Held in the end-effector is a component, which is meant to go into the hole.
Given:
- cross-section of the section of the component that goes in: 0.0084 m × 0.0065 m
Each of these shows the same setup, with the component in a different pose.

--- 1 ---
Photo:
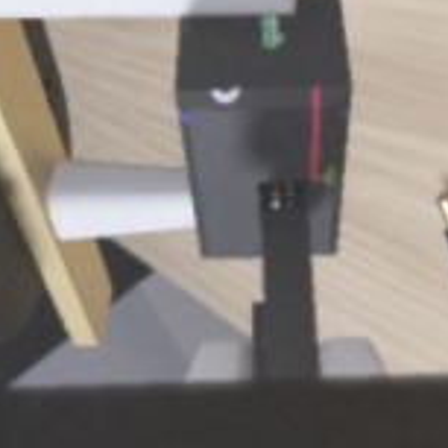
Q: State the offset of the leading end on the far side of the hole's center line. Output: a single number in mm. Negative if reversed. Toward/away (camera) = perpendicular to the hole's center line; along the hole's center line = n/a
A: 0

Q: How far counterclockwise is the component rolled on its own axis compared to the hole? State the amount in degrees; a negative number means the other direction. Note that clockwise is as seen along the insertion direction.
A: 0

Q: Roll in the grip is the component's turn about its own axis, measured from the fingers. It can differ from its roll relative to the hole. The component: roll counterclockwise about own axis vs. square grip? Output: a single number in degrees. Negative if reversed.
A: 0

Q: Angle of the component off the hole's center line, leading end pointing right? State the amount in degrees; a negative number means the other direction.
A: 0

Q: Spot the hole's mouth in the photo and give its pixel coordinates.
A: (283, 203)

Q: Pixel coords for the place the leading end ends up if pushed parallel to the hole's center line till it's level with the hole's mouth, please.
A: (283, 203)

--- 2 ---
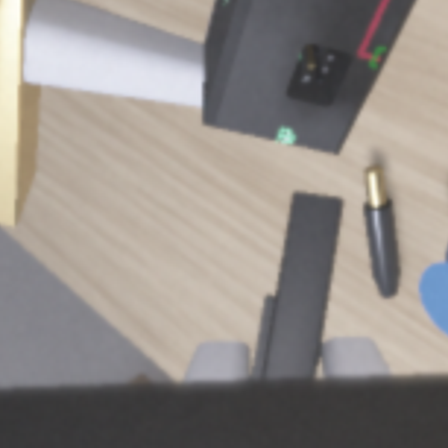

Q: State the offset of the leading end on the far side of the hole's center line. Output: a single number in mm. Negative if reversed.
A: 5

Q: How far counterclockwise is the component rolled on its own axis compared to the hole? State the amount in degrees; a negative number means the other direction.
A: 18

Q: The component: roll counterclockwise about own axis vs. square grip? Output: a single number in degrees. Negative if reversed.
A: 2

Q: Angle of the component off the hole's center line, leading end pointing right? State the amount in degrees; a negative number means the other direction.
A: 14

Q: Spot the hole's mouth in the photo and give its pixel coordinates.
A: (318, 76)

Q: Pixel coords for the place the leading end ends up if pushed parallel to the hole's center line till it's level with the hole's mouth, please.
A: (309, 109)

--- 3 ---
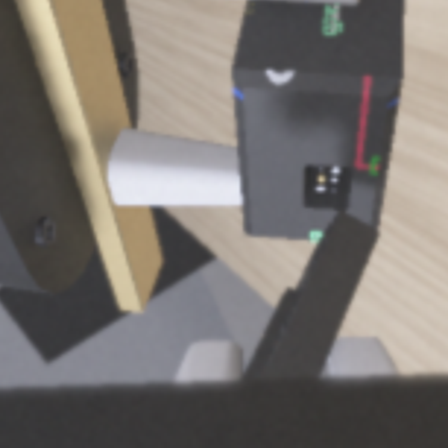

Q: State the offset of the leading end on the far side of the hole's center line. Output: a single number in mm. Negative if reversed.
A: -1

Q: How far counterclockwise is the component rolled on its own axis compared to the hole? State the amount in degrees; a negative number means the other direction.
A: -20

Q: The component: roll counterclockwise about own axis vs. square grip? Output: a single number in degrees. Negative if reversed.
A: -20

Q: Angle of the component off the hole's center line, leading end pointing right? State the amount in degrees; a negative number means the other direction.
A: 16

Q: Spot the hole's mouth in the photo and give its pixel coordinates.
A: (327, 188)

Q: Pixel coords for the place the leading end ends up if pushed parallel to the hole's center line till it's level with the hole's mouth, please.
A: (352, 184)

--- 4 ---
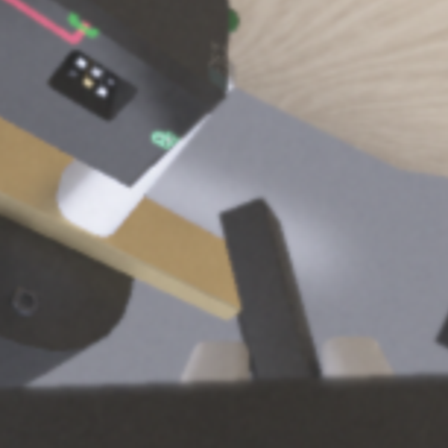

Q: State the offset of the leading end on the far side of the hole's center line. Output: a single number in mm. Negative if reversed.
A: 12

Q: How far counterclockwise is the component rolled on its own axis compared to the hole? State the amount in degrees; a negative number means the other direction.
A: -28

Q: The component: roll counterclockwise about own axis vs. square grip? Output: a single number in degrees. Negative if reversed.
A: 17

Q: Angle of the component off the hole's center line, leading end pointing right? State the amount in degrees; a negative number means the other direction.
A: -14

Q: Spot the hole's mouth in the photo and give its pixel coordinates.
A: (92, 87)

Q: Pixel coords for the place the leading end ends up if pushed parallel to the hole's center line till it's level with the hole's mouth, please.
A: (250, 179)

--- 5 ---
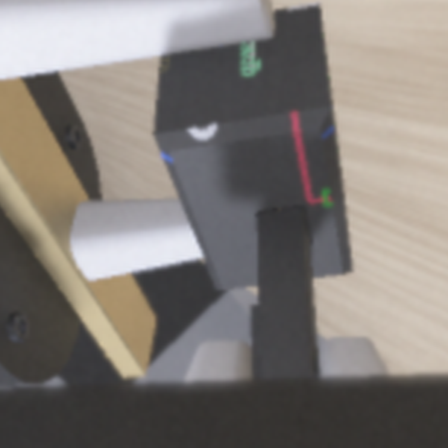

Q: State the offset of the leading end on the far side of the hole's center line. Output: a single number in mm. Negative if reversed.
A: 0

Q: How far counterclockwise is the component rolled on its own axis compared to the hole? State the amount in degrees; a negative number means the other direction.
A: 0

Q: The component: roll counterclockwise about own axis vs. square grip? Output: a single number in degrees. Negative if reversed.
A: 9

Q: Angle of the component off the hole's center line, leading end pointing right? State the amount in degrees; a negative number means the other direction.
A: 0

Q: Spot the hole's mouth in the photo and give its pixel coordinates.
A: (285, 229)

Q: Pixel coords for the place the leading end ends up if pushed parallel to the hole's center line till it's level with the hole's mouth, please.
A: (284, 228)

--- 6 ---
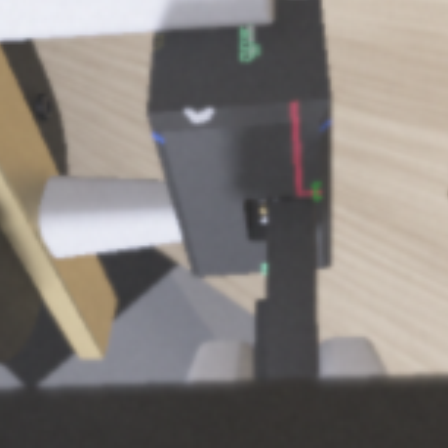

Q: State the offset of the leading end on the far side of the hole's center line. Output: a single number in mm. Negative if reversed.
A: -1

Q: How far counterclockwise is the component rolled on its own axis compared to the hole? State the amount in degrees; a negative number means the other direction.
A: -2

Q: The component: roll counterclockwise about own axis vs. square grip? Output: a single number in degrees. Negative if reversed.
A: 2

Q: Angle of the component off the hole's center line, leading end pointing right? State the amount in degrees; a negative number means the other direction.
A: 3

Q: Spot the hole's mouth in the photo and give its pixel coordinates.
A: (270, 220)

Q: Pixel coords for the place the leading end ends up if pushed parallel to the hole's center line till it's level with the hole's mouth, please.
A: (291, 214)

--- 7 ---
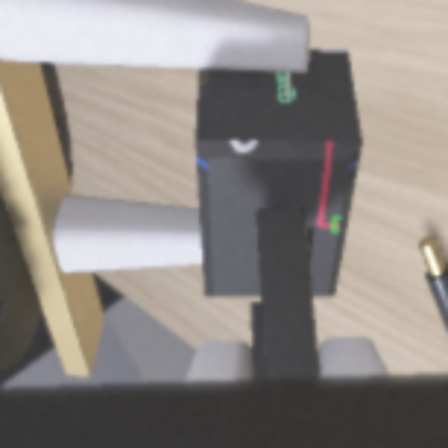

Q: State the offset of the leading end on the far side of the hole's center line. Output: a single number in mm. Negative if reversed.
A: -8

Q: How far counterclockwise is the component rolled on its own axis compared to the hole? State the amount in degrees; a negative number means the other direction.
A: 3

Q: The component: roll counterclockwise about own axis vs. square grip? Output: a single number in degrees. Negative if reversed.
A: 0

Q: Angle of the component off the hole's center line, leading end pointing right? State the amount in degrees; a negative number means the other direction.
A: -1

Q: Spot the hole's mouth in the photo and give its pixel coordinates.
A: (289, 247)

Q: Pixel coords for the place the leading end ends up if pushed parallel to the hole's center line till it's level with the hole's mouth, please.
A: (279, 208)
